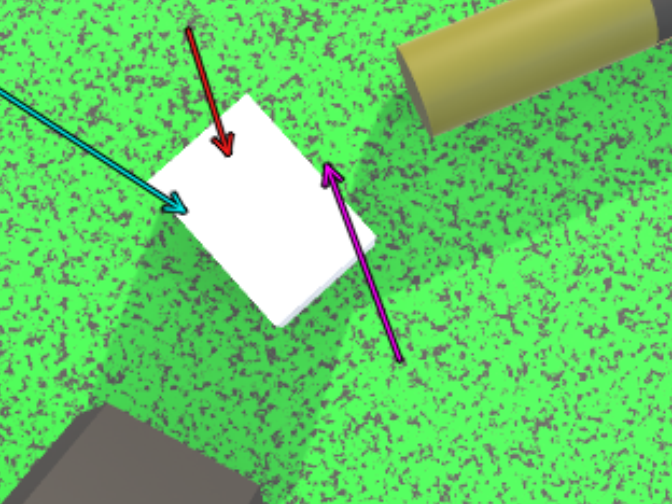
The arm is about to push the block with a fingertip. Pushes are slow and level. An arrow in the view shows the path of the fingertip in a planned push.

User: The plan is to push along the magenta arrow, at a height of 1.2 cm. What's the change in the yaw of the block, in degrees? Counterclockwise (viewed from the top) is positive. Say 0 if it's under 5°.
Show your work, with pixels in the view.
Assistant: The push goes from (399, 360) to (327, 166).
In the view, it goes mostly up.
The center of mass is at (265, 214).
The push's line passes right of the center of mass.
Pushing up, right of the center of mass, turns it counterclockwise.
Answer: 57
